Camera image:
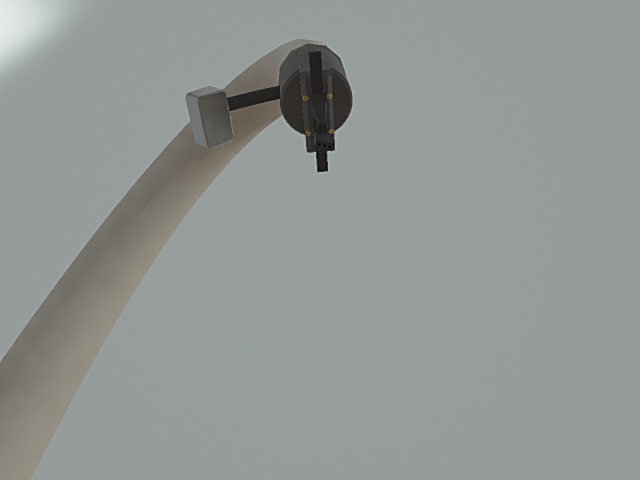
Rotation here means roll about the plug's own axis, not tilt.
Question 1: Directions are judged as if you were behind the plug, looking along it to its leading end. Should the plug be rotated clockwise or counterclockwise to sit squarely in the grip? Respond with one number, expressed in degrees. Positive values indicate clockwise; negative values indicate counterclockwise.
17
